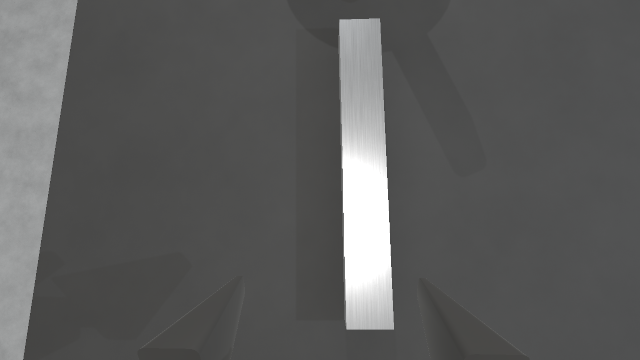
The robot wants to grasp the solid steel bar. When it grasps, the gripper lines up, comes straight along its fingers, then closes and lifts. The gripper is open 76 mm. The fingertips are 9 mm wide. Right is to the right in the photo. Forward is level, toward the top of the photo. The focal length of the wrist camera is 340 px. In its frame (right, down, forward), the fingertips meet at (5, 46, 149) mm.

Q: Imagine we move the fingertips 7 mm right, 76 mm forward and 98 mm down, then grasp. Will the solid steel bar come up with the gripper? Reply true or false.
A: true

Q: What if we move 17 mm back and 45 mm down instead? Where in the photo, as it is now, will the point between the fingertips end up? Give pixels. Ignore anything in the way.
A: (330, 304)

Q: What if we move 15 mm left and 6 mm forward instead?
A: (295, 269)
